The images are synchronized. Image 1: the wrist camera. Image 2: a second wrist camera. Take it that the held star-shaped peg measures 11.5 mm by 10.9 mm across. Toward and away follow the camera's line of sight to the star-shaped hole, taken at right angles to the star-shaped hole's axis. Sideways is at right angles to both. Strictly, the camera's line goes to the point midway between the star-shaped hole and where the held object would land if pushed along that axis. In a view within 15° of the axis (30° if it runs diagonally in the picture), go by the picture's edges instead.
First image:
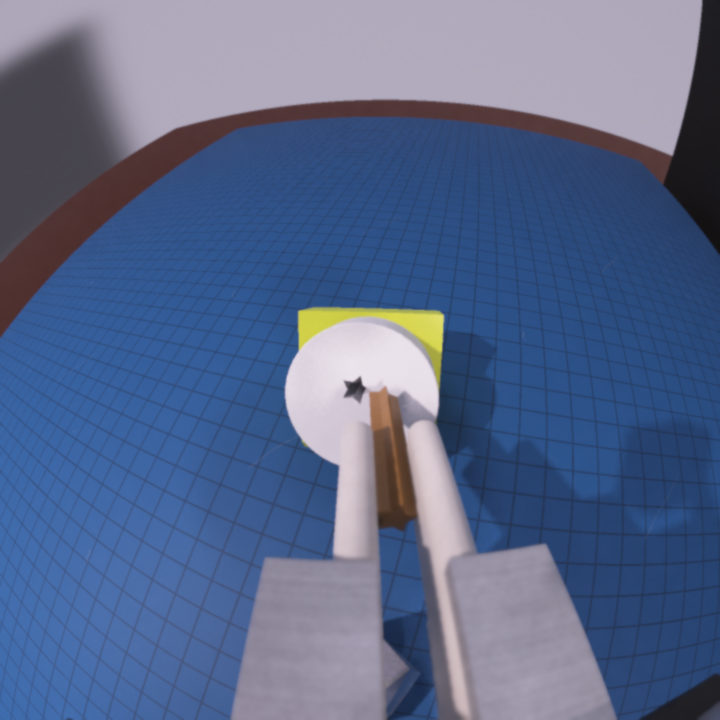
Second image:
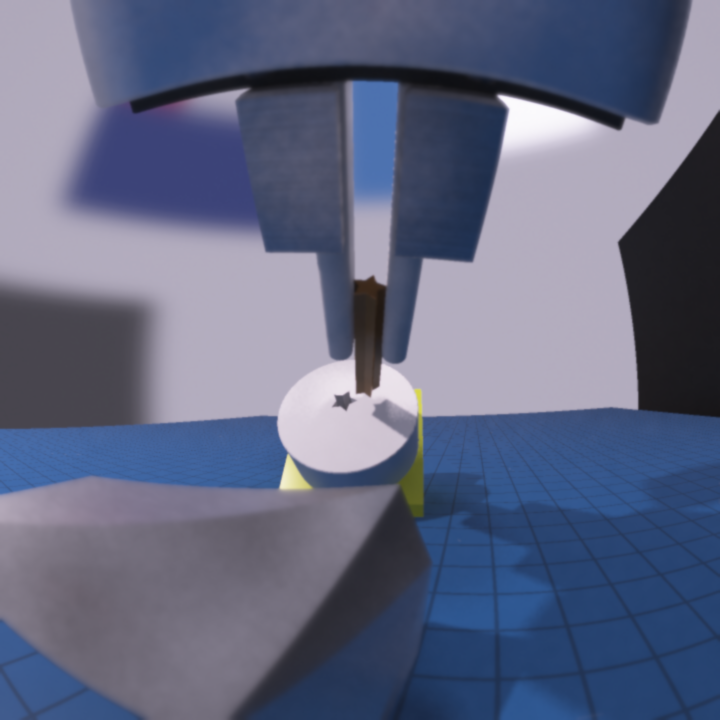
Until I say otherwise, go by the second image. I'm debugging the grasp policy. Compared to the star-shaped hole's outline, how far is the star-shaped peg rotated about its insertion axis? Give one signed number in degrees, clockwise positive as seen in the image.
-6°
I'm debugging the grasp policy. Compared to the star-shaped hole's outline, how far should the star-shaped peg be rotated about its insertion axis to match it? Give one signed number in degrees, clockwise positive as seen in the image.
6°
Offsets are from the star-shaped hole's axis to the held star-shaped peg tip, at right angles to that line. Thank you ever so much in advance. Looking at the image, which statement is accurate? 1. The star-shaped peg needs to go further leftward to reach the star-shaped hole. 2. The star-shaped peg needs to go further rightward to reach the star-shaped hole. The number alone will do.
1
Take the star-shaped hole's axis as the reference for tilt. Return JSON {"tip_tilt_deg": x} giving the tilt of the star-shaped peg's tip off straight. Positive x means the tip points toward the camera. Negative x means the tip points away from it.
{"tip_tilt_deg": -13}
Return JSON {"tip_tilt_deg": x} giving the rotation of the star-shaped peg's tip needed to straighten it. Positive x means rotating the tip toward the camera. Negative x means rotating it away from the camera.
{"tip_tilt_deg": 13}
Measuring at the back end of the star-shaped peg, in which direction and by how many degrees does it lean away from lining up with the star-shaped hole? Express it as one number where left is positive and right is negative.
-5°
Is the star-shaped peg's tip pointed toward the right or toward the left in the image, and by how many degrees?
Toward the left, 5°
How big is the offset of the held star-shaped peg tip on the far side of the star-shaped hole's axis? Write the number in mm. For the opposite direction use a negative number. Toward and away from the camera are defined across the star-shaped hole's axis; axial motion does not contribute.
-3.1
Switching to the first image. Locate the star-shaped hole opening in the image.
[355, 389]
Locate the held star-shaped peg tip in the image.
[382, 398]
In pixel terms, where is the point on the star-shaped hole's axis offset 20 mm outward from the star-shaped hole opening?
[347, 405]
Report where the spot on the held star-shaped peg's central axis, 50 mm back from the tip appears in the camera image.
[392, 487]
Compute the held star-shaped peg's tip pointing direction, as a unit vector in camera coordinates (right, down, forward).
[0.00, -0.39, 0.92]
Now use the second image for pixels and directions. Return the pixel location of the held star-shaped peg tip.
[366, 387]
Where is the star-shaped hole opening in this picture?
[343, 400]
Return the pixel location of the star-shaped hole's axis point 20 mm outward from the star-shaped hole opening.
[336, 371]
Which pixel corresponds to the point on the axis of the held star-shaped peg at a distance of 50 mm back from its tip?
[368, 311]
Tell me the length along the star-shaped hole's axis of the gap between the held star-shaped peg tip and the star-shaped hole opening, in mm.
9.0 mm
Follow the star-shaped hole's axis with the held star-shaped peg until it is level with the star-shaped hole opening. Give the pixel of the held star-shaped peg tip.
[368, 400]
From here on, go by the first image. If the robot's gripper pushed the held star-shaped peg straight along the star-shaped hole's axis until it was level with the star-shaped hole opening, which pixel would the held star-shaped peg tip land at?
[384, 391]
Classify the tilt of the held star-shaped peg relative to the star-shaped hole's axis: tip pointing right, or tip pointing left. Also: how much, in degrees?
Left, 12 deg
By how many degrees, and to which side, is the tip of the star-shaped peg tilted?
12° to the left
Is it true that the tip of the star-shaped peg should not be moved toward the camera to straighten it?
Yes
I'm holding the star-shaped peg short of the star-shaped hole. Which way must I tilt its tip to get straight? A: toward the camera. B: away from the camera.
B
